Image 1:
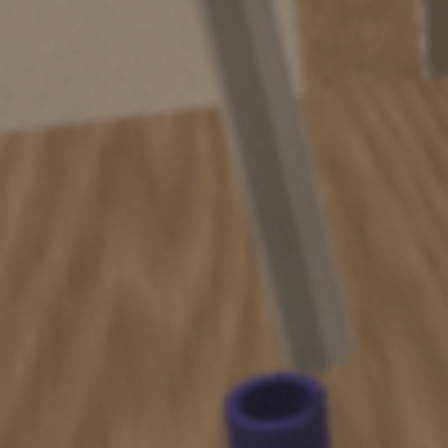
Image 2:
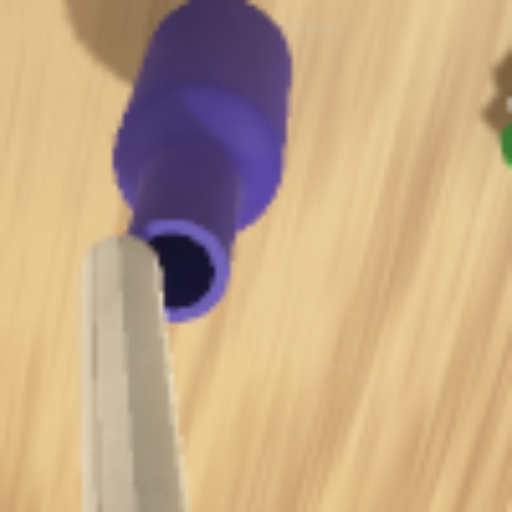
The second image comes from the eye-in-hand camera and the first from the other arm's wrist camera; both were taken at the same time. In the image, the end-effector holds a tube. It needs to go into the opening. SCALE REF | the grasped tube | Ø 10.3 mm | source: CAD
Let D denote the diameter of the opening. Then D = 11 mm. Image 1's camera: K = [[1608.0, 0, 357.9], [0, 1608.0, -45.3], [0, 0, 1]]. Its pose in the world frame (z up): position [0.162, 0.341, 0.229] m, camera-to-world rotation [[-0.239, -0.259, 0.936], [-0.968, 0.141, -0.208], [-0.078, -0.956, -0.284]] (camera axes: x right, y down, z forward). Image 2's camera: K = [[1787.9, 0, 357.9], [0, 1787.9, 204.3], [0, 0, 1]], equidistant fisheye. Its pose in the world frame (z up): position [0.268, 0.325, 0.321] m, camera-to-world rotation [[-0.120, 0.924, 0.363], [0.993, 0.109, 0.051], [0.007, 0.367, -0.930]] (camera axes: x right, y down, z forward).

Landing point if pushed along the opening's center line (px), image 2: (127, 247)
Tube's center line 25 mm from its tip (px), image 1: (281, 200)
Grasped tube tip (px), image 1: (317, 350)
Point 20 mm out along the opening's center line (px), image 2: (159, 336)
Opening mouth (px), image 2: (173, 271)
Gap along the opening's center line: 8.3 mm
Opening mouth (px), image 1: (274, 400)
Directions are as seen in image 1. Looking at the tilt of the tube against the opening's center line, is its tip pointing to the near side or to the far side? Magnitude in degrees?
5.5 deg to the far side
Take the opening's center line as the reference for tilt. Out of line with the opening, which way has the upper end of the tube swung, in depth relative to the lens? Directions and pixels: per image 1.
Toward the lens
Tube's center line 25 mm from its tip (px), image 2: (124, 346)
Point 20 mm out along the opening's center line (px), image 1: (261, 275)
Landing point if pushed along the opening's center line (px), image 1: (322, 401)
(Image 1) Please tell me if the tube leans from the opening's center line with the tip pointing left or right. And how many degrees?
6.7 deg right
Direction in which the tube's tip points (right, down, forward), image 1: [0.18, 0.91, 0.38]
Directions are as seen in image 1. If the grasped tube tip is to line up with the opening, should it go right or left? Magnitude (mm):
6.8 mm left
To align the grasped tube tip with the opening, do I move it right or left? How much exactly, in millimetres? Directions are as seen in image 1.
6.8 mm left
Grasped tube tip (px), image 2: (119, 272)
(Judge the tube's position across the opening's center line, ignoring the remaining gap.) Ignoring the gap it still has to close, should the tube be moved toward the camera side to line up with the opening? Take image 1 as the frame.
No
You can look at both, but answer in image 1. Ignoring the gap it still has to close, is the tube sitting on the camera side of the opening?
Yes
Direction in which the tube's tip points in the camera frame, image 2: [-0.15, -0.31, 0.94]
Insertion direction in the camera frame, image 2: [-0.01, -0.37, 0.93]
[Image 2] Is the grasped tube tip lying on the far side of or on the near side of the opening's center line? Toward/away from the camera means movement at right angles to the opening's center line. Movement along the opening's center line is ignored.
Near side
